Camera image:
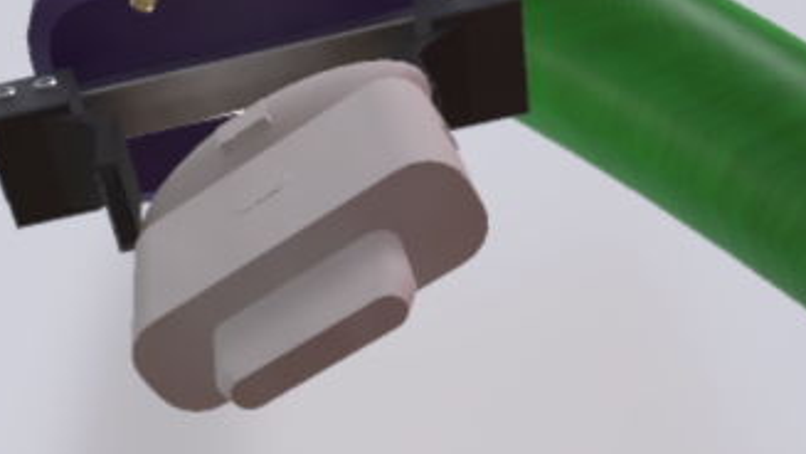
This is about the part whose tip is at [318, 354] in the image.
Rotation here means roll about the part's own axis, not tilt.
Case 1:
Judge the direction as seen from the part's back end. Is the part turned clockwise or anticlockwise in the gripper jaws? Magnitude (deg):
23 degrees clockwise
